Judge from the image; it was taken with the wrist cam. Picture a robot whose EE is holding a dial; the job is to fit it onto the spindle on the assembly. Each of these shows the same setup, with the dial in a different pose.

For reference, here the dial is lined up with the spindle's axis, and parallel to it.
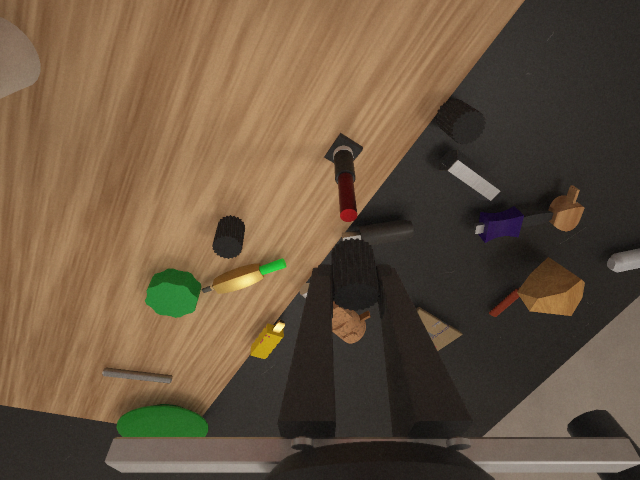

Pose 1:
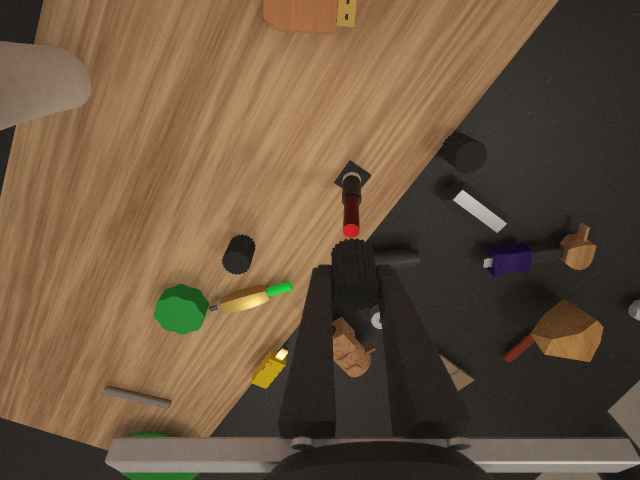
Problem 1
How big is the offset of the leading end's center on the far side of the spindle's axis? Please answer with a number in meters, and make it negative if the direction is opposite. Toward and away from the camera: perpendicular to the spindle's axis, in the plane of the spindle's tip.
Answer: -0.006
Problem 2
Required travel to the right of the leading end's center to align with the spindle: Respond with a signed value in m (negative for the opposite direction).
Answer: -0.001
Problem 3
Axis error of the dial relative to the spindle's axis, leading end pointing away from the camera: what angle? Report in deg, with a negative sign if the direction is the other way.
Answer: -8.7
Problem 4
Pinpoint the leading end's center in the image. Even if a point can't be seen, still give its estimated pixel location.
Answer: [352, 253]
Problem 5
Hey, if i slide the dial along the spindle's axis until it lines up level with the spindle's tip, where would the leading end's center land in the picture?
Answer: [352, 220]

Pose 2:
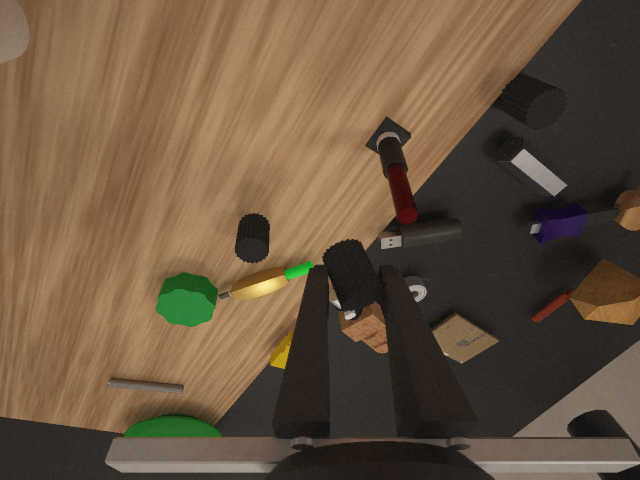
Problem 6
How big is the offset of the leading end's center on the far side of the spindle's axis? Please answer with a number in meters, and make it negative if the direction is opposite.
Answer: 0.011
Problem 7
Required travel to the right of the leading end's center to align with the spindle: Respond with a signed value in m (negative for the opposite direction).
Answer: 0.027
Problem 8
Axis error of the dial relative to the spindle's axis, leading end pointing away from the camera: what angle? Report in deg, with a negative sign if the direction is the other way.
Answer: -13.3
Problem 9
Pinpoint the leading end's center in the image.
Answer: [342, 252]
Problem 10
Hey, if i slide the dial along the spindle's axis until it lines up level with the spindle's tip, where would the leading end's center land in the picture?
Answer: [341, 245]

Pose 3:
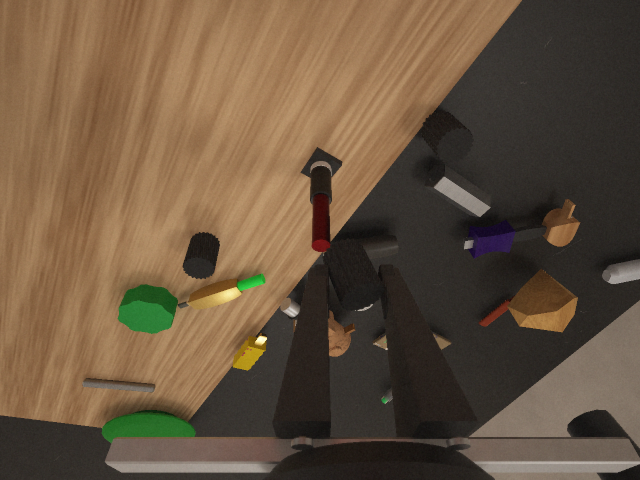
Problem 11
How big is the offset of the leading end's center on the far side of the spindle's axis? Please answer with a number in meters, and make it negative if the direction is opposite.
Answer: -0.001
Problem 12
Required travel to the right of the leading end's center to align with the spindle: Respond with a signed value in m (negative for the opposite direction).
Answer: -0.009
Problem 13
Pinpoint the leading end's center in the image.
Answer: [342, 253]
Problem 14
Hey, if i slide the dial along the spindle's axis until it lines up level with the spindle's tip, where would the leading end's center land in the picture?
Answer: [342, 243]

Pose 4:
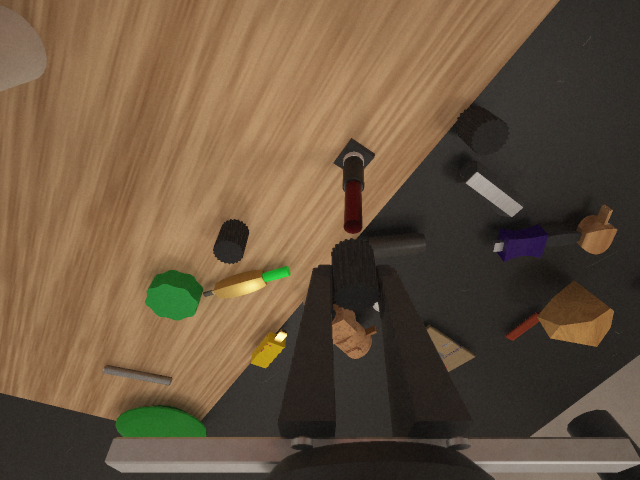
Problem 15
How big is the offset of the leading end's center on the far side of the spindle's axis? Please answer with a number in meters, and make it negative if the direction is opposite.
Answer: 0.004
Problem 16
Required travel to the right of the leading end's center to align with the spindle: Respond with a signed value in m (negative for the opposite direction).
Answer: 0.000
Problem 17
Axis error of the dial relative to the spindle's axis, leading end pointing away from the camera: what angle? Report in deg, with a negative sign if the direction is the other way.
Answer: -1.0
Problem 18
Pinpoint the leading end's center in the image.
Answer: [352, 253]
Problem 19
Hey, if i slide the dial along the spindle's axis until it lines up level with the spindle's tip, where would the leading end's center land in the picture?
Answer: [352, 233]

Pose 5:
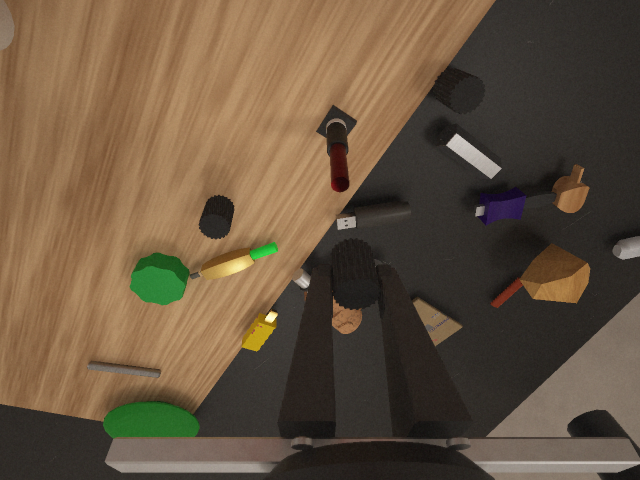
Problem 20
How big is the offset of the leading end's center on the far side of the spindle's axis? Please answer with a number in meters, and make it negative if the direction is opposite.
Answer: 0.017
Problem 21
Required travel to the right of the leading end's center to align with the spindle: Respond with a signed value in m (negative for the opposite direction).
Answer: -0.002
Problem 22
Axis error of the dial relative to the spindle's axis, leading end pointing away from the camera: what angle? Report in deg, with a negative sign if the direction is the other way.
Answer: 4.1
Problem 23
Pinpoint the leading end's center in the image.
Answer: [351, 254]
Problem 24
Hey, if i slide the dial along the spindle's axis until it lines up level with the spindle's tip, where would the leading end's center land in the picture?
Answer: [347, 215]

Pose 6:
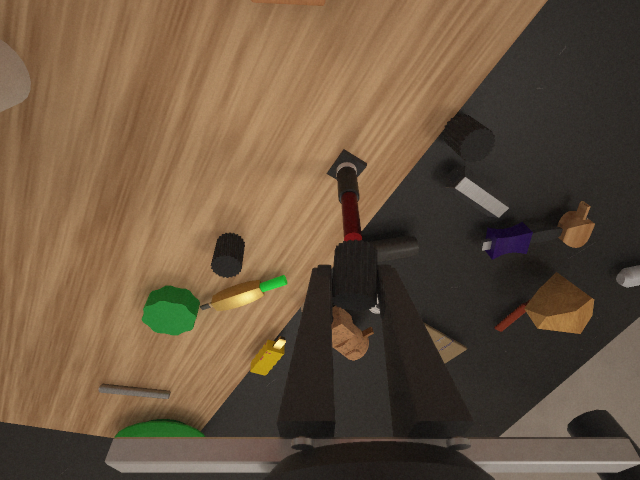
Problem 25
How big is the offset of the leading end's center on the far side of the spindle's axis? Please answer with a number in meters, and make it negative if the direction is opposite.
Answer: -0.005
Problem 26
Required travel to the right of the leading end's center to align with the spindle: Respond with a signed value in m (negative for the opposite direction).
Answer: -0.001
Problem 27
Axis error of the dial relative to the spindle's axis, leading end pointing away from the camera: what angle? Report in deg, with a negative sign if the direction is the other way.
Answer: -12.2
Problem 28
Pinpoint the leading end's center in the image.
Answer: [356, 250]
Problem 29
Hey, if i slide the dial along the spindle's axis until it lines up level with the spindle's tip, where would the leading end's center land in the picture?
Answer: [354, 231]

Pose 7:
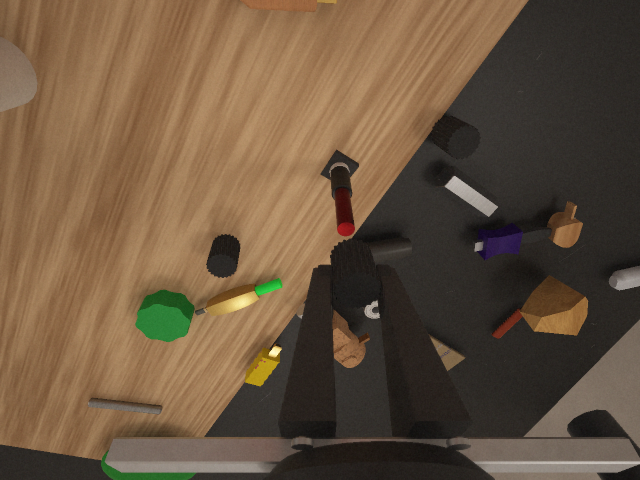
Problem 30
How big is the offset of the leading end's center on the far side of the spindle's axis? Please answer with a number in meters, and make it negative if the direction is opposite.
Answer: 0.001
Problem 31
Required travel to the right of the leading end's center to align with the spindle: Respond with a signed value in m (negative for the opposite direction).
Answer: -0.001
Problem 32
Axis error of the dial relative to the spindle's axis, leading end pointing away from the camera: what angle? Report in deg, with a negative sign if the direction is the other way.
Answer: 7.6
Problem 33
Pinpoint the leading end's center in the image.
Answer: [350, 255]
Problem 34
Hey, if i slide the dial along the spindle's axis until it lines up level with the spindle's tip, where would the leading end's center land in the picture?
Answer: [347, 231]
